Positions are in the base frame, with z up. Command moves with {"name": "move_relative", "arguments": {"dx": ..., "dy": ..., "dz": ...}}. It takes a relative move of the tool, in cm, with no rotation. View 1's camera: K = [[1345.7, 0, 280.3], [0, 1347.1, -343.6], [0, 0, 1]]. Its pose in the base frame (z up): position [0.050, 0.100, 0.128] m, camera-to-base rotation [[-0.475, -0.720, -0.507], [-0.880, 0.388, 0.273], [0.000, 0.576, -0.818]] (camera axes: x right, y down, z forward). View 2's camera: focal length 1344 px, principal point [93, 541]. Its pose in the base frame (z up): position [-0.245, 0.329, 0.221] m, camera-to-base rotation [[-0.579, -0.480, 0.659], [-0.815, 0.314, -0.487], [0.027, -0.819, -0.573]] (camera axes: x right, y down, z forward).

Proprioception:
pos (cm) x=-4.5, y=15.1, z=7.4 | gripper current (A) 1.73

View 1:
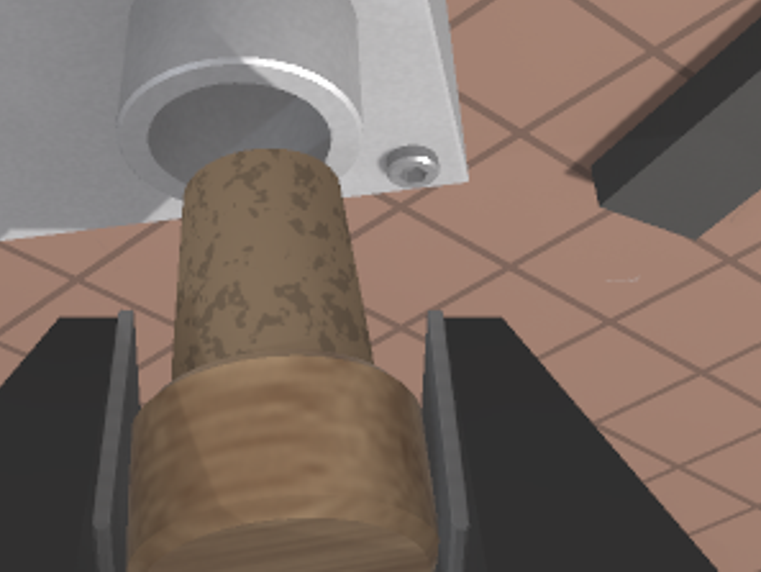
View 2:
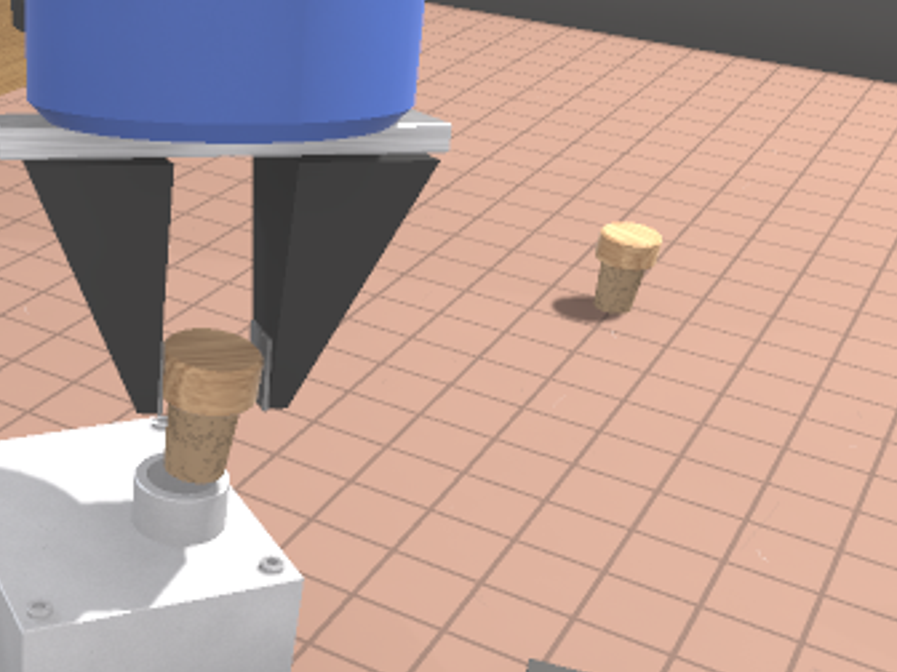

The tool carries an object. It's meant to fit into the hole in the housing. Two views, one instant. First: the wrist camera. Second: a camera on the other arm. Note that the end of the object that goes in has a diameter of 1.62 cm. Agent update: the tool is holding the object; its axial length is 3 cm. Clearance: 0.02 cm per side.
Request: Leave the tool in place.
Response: {"name": "move_relative", "arguments": {"dx": 0.0, "dy": 0.0, "dz": 0.0}}
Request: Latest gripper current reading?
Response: 1.73 A
